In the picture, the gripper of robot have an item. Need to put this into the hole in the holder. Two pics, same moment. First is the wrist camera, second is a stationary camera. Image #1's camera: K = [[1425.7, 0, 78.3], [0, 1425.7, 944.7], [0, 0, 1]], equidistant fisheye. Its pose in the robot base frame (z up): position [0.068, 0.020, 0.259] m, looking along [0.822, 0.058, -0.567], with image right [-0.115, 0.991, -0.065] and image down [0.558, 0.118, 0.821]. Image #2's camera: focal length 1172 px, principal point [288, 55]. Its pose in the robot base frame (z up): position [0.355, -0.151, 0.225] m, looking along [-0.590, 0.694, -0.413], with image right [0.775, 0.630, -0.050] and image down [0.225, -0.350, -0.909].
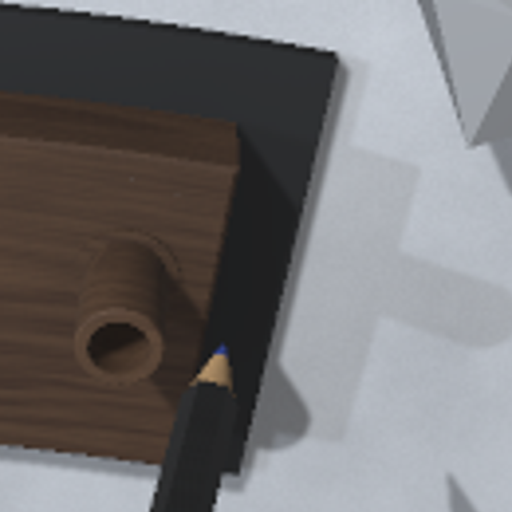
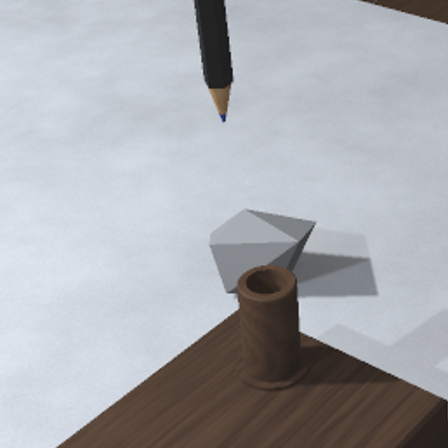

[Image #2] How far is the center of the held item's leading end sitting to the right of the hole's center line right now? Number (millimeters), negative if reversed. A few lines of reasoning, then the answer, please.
Leading end at [223, 121], hole at [266, 281]
Gap along the axis ≈ 32.5 mm
Pushed straight in, it lands at [232, 229]
Its miss has a component of 30.0 px to the left
Scale that way ≈ 3.89 px/mm
Offset = 30.0 / 3.89 = 7.7 mm
Answer: -7.7

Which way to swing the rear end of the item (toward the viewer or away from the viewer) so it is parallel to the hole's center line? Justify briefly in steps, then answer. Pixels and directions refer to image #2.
Leading end at [223, 121]
30 mm back along its center line: [211, 22]
If it were straight, that would be at [214, 12]
The difference has a component of 7.7 px toward the viewer
At about 1.57 px/mm, that's 7.7 / 1.57 = 4.9 mm
Its rear end leans asin(4.9 / 30) = 9° that way, so its leading end points away from the viewer
Answer: Away

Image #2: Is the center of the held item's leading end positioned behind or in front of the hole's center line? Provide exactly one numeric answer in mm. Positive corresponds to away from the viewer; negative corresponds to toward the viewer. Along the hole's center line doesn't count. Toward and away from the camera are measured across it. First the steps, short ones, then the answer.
Image #2: leading end at [223, 121], hole at [266, 281]
Image #1: leading end at [223, 347], hole at [119, 349]
Let g be the gap along the axis, d the offset away from image #2's camera, and s the offset to the right in image #2
s ≈ -7.7 mm
In image #2 it looks 40.8 mm out along the axis: 0.82 g + 0.58 d + 0.01 s = 40.8
In image #1 it looks -1.6 mm out along the axis: 0.52 g - 0.55 d + 0.66 s = -1.6
Solving: g = 32.6 mm, d = 24.4 mm
Answer: 24.4
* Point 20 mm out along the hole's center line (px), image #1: [113, 415]
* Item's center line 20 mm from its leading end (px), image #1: [201, 434]
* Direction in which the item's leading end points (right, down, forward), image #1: [0.21, -0.84, 0.49]
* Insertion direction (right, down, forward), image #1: [0.06, -0.82, 0.57]
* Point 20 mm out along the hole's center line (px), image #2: [262, 212]
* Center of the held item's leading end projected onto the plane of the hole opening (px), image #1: [220, 242]

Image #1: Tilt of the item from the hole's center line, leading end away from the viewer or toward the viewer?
Toward

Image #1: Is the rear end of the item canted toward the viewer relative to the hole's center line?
No
